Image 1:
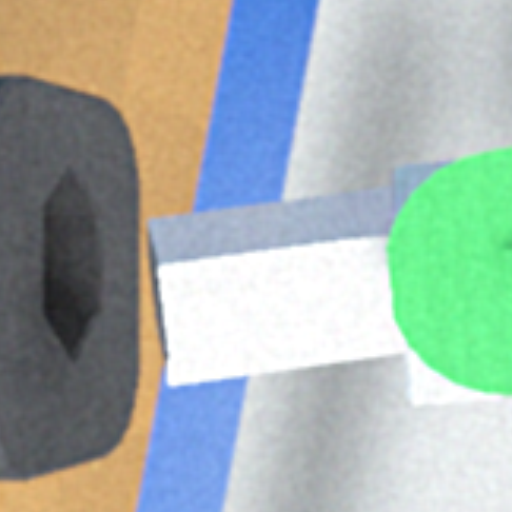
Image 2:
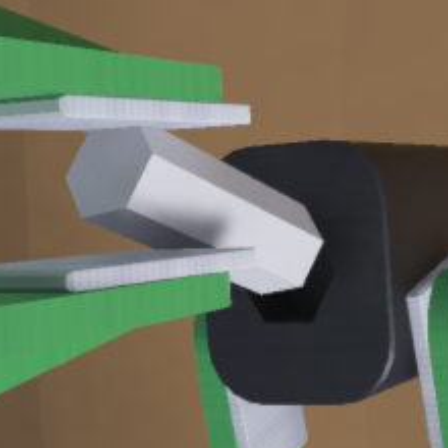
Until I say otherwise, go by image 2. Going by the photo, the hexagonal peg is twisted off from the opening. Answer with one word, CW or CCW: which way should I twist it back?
CW
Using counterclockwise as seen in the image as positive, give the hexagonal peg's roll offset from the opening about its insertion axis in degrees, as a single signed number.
7
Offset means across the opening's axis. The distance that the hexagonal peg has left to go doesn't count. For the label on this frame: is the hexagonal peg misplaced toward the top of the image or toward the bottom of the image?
Top
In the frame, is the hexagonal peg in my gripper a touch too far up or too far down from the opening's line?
up
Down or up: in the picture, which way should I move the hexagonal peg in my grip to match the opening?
down
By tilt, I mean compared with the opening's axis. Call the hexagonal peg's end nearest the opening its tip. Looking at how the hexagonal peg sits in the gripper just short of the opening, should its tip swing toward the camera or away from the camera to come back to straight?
Its tip should swing 6° away from the camera.
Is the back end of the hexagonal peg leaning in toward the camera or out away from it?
away
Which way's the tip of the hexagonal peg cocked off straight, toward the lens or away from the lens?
Toward
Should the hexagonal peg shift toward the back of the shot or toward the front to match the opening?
Toward the back
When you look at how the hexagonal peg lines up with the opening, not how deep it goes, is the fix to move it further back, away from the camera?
Yes
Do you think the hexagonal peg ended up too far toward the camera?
Yes
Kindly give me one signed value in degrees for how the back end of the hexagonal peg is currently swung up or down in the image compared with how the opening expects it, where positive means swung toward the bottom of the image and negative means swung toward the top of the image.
-21°
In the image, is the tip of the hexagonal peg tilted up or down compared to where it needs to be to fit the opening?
down
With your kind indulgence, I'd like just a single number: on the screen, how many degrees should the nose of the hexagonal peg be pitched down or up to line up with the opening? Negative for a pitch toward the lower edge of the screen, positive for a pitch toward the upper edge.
+21°
